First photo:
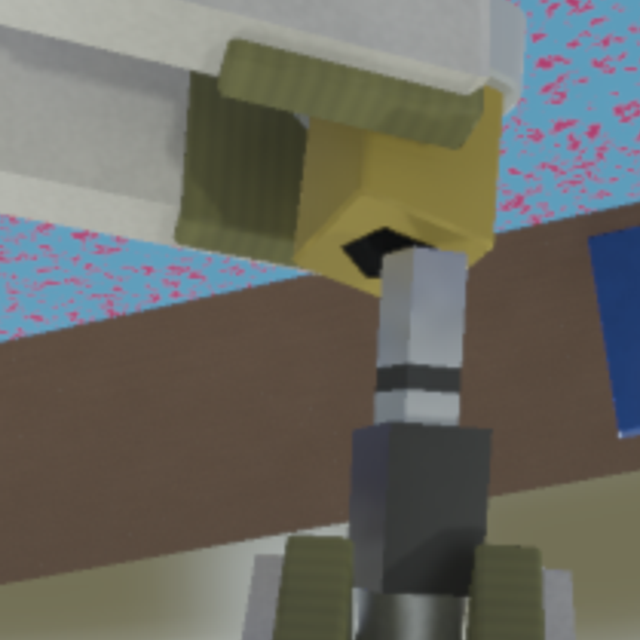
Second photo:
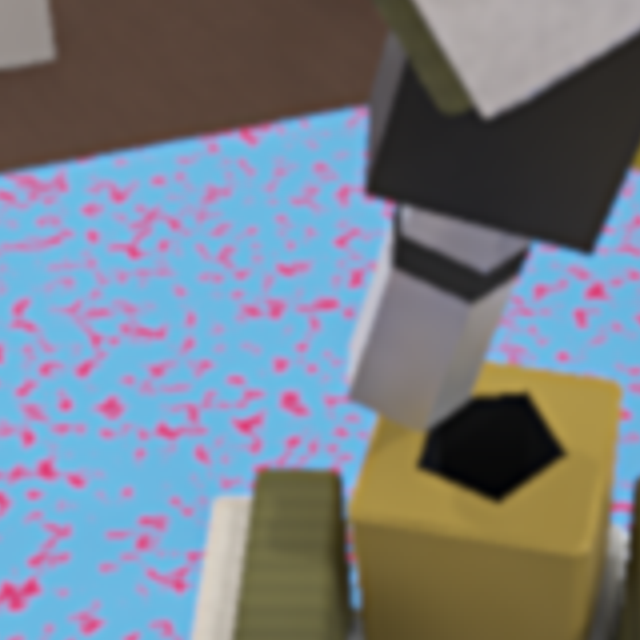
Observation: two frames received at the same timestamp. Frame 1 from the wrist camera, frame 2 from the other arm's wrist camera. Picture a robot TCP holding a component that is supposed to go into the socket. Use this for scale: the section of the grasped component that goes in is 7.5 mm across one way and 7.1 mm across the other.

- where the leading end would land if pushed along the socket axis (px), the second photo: (403, 415)
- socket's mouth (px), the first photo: (390, 256)
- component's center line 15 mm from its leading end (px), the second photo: (482, 167)

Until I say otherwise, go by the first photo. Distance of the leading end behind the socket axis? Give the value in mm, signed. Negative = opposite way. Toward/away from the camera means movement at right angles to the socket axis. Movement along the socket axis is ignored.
-4.2

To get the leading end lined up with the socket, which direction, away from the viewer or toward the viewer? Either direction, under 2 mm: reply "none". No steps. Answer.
away
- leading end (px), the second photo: (401, 387)
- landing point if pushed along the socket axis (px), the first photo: (431, 232)
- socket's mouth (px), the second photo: (489, 442)
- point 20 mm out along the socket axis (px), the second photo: (486, 164)
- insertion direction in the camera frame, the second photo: [-0.01, 0.57, 0.82]
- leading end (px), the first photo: (429, 257)

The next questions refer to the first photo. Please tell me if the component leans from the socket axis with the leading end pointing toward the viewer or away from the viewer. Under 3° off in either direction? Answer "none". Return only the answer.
toward

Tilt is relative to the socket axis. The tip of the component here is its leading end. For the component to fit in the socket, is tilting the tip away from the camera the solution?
Yes
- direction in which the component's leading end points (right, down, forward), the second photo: [-0.32, 0.65, 0.69]

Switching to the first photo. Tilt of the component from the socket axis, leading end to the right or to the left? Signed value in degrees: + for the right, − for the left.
-2
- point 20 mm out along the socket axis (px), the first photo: (370, 466)

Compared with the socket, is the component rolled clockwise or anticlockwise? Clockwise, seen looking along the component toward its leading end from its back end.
anticlockwise

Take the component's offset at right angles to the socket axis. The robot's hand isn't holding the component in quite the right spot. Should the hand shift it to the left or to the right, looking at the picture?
It should shift it to the left.

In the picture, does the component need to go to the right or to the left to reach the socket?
It needs to go to the left.
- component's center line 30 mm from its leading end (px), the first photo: (410, 610)
